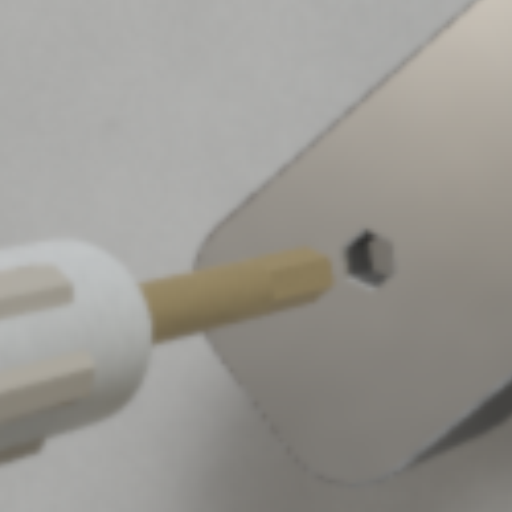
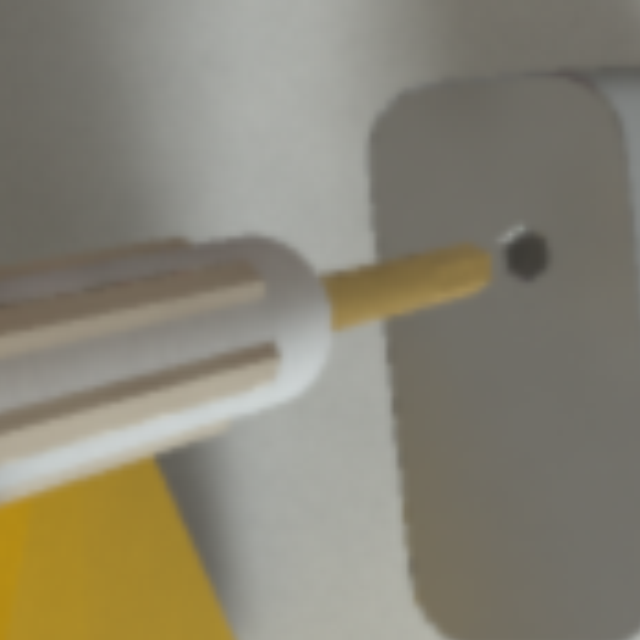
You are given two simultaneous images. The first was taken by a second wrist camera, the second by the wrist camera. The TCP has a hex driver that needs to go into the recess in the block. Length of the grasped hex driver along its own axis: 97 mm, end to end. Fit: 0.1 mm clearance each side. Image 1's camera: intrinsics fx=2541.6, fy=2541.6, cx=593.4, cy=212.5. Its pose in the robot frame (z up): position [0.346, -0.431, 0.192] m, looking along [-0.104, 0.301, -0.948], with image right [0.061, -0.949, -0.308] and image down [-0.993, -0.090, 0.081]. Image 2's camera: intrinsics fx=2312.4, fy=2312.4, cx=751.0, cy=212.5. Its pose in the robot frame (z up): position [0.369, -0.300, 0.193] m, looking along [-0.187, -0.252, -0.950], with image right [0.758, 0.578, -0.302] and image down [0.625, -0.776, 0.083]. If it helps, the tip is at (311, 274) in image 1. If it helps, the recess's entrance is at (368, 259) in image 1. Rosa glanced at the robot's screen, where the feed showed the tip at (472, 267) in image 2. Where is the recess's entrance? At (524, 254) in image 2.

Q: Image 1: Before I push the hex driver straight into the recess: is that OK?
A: Yes. It's lined up and straight, so guide it straight in.
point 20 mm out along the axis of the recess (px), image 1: (248, 289)
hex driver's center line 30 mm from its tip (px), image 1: (93, 327)
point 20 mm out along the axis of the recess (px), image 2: (414, 282)
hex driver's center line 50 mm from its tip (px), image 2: (100, 358)
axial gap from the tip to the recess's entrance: 10.0 mm
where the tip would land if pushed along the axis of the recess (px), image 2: (524, 254)
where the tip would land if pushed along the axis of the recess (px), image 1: (368, 259)
